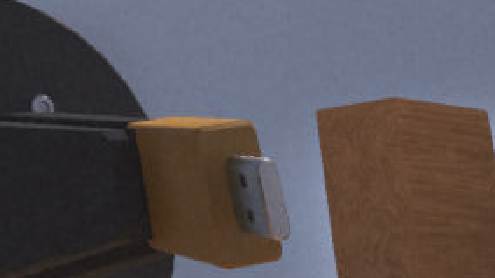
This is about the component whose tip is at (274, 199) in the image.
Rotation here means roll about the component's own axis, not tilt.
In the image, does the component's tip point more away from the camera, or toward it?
toward
